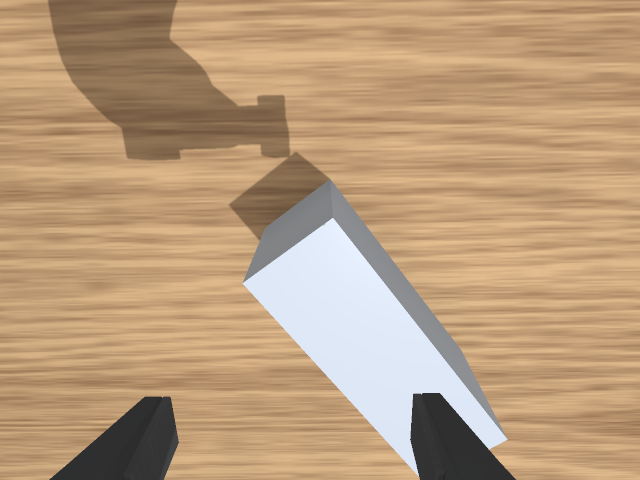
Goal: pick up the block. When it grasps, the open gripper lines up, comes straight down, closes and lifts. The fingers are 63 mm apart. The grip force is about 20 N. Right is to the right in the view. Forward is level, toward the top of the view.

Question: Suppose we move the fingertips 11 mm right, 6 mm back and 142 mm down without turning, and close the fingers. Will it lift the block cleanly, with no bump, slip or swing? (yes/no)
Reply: no

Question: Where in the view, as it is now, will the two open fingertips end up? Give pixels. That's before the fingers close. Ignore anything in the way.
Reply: [275, 248] and [382, 246]

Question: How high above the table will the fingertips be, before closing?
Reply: 68 mm
